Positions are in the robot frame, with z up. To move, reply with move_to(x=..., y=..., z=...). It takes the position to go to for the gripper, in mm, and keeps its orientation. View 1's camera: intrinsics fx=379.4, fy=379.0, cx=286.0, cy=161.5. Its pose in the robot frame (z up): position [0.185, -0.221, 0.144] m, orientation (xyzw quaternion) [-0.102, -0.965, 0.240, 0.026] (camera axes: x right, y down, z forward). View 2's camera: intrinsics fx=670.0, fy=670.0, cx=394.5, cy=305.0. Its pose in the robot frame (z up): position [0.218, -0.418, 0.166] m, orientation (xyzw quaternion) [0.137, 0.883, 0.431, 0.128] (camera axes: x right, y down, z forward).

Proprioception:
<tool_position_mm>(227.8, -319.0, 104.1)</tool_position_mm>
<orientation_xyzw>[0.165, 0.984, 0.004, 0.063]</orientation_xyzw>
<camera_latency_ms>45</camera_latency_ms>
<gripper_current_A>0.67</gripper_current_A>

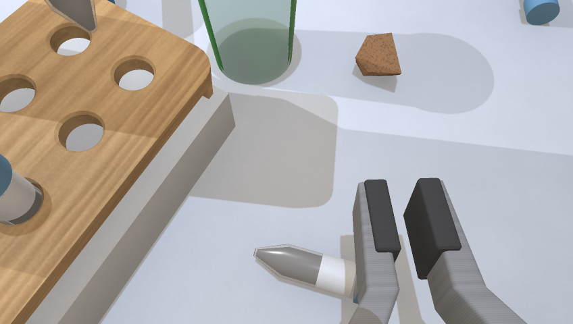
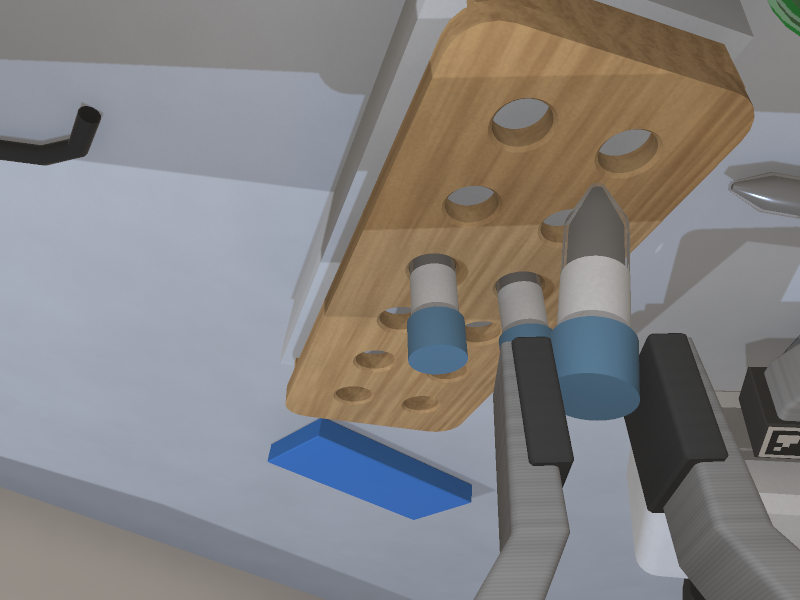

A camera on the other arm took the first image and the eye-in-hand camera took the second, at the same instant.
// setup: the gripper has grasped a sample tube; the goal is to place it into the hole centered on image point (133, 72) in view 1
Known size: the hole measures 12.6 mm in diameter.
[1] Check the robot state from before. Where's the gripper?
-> (227.8, -319.0, 104.1)

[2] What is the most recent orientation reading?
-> [0.165, 0.984, 0.004, 0.063]

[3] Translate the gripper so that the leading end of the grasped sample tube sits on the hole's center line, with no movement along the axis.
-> move_to(x=219.7, y=-312.3, z=102.7)
